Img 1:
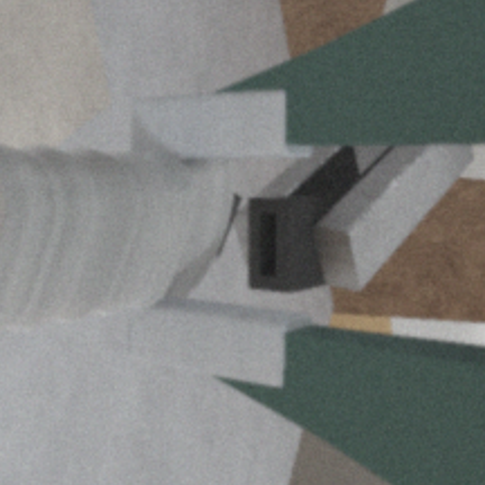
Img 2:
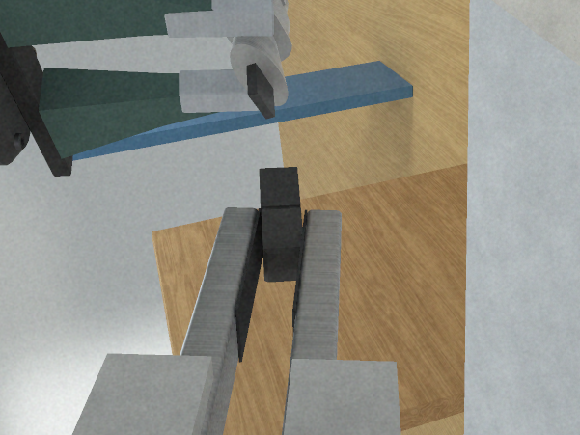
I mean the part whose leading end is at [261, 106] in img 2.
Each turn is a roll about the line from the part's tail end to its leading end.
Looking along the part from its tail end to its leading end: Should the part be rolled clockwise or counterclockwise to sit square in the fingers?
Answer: counterclockwise
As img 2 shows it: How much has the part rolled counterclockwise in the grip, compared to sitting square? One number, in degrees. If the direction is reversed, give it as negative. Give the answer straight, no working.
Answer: 23.0
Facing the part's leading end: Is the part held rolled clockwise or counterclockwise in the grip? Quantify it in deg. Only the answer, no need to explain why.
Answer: counterclockwise, 23.0°
